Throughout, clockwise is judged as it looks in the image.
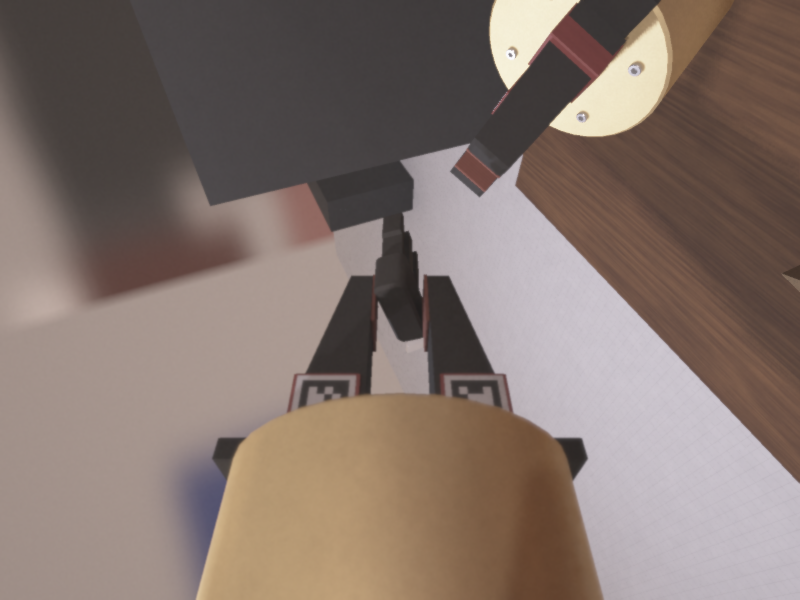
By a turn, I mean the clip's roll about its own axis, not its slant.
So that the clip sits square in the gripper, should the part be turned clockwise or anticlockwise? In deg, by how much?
17 degrees clockwise
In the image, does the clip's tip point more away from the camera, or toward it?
Away
